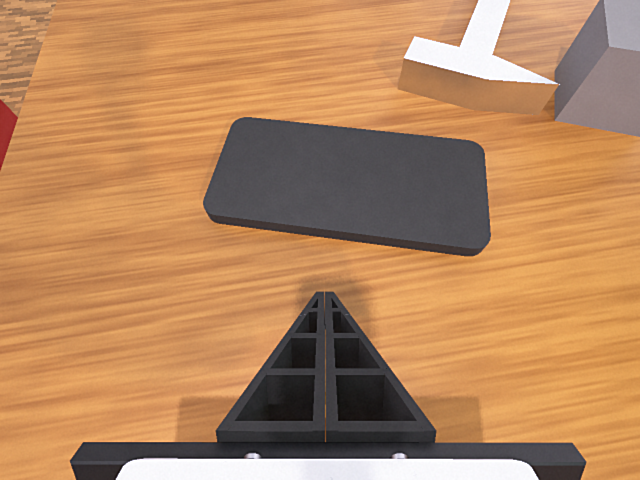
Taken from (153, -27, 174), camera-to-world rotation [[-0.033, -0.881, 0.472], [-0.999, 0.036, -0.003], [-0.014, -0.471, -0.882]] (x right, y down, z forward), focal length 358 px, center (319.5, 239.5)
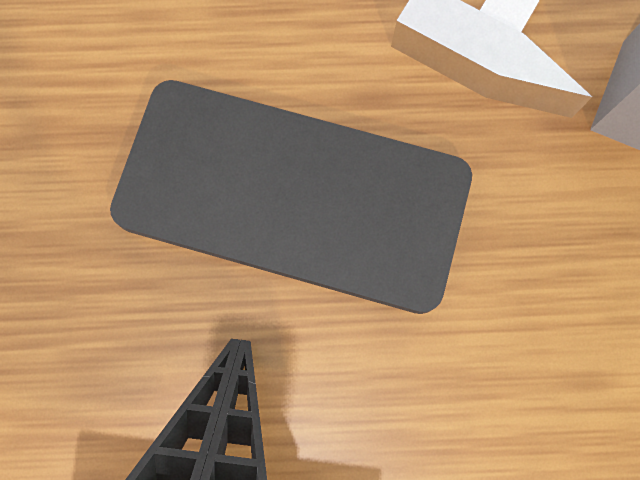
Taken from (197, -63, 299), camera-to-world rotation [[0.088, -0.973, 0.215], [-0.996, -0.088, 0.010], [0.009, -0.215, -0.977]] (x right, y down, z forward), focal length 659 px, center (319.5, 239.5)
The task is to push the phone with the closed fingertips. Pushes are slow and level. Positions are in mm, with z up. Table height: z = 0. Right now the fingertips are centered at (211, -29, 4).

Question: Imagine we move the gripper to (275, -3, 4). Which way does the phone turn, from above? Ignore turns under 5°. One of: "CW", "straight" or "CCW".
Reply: CW
